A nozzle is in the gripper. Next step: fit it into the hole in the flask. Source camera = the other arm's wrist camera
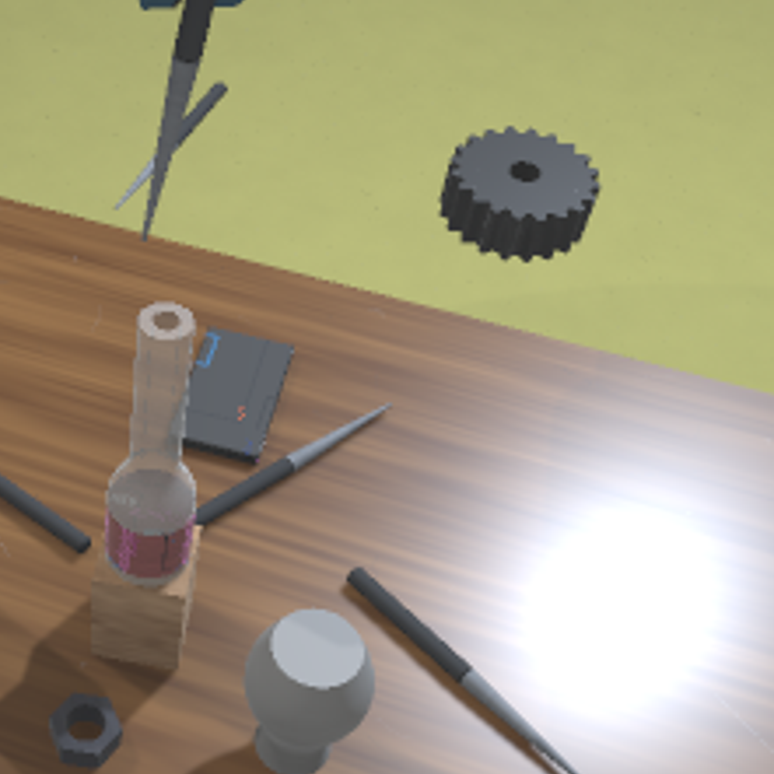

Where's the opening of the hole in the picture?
(166, 320)
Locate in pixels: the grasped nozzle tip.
(143, 240)
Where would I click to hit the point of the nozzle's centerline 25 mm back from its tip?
(164, 152)
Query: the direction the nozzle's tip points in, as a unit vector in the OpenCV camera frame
[-0.15, 0.71, 0.69]
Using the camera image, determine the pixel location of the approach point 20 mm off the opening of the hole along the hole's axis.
(171, 257)
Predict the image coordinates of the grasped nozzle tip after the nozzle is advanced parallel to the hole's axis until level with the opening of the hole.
(140, 288)
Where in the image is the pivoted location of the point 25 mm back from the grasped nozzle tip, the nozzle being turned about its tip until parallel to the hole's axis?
(149, 154)
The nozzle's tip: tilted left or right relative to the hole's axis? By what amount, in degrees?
8 degrees left
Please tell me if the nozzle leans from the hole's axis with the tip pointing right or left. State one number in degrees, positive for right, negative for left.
-8
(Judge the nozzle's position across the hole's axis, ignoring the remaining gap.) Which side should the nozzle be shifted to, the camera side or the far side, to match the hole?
The camera side, 12.0 mm.
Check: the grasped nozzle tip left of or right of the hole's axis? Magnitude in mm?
7.2 mm left
